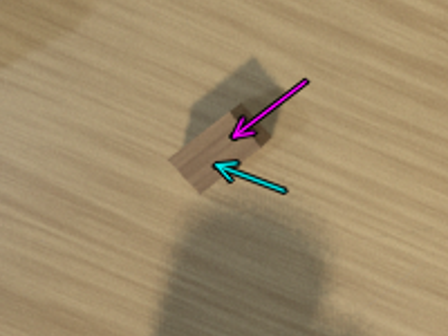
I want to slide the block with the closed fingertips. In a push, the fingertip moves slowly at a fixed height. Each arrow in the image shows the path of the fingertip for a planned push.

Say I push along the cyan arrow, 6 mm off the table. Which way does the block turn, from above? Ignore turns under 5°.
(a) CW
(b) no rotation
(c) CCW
a
